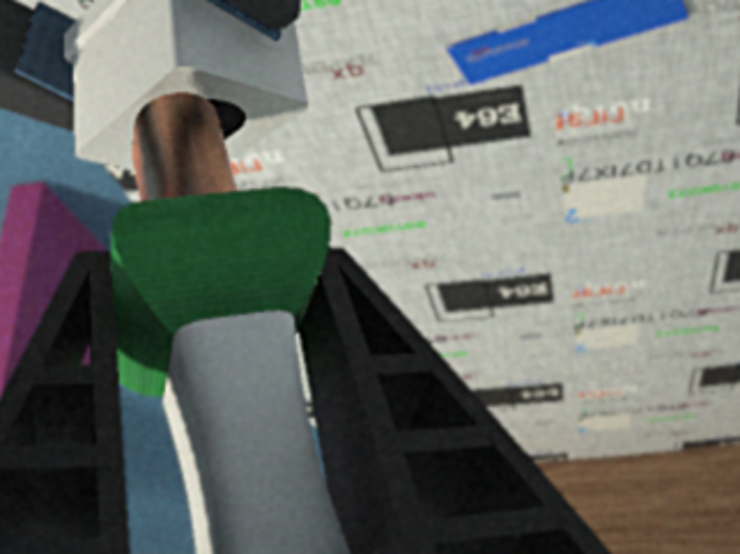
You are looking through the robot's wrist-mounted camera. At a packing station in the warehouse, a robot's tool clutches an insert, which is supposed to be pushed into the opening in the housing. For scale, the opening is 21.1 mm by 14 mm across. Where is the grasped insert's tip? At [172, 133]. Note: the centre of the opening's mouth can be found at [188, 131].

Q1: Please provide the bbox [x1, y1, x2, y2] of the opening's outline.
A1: [133, 98, 246, 160]
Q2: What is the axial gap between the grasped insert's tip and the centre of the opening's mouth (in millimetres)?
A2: 5
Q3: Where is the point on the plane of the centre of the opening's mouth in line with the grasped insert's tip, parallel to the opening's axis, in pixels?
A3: [170, 105]
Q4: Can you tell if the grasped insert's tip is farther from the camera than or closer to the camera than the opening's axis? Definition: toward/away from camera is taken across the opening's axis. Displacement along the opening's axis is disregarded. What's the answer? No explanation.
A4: closer
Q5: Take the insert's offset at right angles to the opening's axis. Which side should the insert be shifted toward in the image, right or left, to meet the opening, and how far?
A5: Right, 2 mm
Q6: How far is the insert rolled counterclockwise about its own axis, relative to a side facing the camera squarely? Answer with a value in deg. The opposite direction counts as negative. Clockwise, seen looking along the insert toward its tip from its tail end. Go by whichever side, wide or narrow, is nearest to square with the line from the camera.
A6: -12
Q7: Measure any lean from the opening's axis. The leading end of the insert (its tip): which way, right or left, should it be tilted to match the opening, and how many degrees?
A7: Right, 7°
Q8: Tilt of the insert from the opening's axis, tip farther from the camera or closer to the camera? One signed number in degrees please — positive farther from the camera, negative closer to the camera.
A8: 10
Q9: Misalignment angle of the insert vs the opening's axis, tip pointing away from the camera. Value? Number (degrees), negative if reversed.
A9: 10
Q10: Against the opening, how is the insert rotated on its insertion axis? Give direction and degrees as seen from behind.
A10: Anticlockwise 28°
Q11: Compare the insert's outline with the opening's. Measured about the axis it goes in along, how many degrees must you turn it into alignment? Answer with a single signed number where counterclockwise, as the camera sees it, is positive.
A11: -28 degrees
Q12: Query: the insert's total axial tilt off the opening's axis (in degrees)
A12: 12
